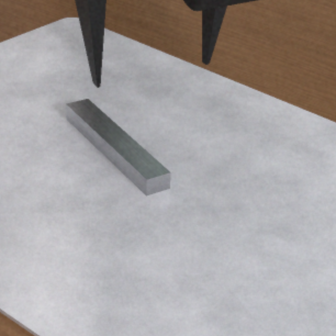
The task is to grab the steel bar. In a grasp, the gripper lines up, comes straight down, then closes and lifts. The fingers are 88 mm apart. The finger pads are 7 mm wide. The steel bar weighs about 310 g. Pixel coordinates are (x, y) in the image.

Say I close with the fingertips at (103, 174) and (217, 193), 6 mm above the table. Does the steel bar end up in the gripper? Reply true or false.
false
